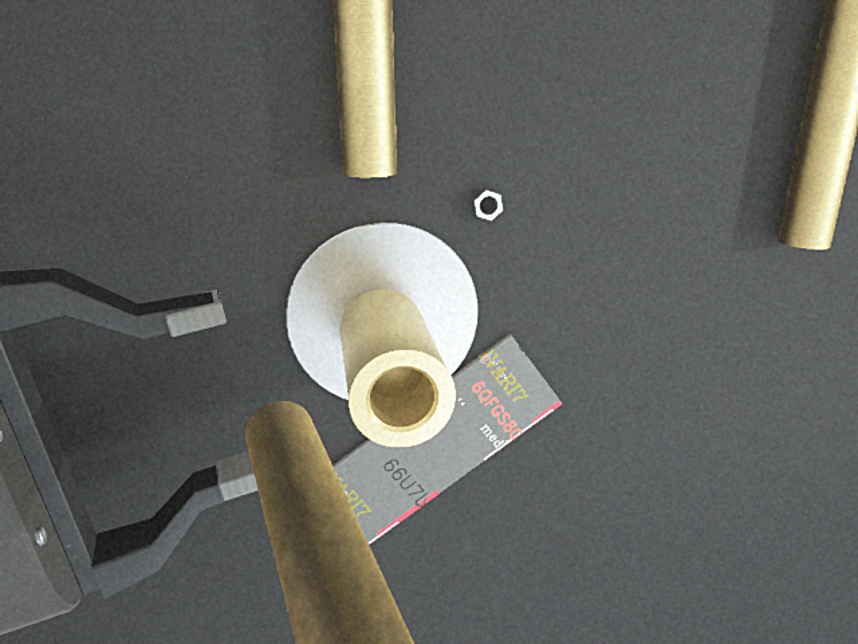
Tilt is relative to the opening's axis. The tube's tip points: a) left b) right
a
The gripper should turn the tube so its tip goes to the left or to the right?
So the tip goes to the right.
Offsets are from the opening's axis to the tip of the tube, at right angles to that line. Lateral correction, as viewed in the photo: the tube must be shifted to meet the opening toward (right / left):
Right
